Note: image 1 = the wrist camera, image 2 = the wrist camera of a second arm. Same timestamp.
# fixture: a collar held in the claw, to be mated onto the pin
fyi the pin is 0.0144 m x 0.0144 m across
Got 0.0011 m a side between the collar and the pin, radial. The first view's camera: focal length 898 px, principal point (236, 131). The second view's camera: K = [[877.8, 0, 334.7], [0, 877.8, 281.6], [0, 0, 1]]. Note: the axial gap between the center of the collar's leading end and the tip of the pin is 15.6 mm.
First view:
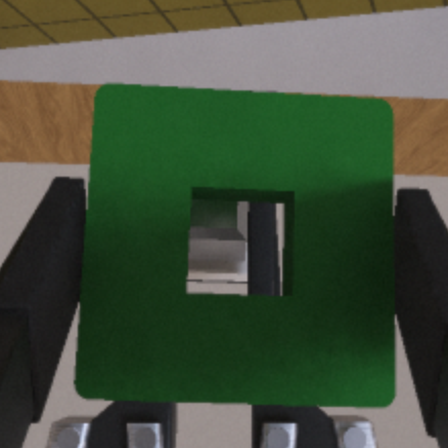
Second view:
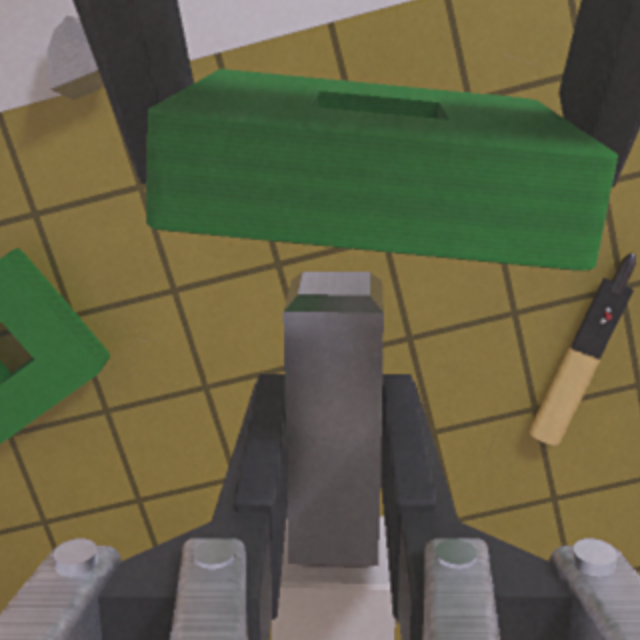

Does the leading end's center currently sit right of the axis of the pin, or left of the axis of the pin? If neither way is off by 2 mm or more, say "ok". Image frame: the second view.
Right
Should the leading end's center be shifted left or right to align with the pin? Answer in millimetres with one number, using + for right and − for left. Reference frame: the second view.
-4.8
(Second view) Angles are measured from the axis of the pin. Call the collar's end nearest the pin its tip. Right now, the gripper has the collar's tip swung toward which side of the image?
Left
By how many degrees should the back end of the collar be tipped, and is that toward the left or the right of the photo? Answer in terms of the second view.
5.2°, toward the left.
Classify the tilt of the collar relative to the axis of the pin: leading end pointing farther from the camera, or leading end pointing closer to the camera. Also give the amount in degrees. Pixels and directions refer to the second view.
Closer, 0.1 degrees
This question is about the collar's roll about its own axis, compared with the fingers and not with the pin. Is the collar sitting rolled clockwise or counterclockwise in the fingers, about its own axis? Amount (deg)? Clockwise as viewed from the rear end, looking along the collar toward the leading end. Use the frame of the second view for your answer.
0.0 degrees
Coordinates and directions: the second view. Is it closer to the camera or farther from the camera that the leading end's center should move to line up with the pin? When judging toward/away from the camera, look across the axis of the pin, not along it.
Farther
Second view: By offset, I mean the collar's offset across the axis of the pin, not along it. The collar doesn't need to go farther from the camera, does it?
Yes, it does.
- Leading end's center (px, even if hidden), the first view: (234, 249)
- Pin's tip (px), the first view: (210, 200)
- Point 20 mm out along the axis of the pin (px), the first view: (207, 181)
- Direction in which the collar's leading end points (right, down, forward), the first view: [-0.09, 0.23, 0.97]
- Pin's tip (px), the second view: (335, 282)
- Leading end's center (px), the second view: (369, 198)
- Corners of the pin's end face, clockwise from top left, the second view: (303, 271), (369, 272), (370, 294), (298, 294)
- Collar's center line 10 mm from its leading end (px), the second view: (377, 122)
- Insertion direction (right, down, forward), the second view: [0.00, 0.95, 0.33]
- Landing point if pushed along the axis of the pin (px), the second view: (368, 308)
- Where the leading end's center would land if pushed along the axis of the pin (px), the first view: (234, 258)
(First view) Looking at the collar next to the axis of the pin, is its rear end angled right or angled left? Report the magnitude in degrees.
Right, 5.2 degrees
